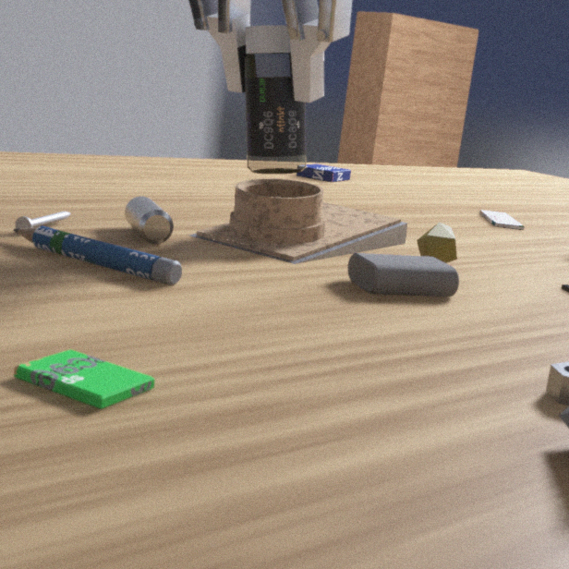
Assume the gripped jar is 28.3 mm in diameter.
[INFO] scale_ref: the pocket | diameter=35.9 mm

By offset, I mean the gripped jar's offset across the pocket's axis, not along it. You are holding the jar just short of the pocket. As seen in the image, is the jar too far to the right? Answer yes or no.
No
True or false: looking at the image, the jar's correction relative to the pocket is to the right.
True
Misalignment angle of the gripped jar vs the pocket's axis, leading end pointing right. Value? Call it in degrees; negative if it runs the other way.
4
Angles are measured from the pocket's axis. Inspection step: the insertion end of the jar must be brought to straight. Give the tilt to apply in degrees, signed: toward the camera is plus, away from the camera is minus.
-5°
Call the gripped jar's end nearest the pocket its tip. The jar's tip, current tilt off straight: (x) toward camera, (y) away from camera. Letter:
x
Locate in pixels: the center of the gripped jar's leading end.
x=276, y=171
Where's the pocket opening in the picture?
x=279, y=187
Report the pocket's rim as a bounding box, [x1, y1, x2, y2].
[242, 179, 316, 196]
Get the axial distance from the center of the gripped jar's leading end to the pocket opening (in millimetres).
8.4
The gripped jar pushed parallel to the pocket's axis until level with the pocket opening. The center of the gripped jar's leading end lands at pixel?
x=275, y=188
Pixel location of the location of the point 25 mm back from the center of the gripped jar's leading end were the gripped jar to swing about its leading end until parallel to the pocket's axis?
x=279, y=118
